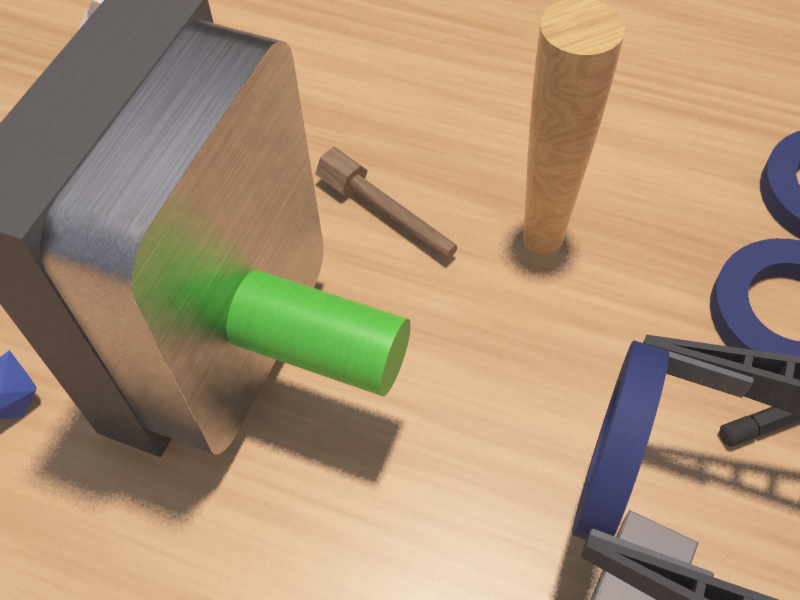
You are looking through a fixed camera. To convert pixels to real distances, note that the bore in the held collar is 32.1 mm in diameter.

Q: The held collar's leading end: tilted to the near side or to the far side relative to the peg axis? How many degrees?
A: 0°
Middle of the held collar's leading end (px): (602, 436)
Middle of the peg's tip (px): (396, 357)
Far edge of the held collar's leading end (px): (598, 434)
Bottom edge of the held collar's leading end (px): (571, 534)
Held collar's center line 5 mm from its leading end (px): (620, 442)
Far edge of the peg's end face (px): (403, 360)
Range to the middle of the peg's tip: 25.0 cm
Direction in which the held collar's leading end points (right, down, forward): [-0.93, -0.30, 0.21]
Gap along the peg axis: 59 mm
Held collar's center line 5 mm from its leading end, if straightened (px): (620, 442)
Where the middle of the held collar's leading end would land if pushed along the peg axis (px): (393, 366)
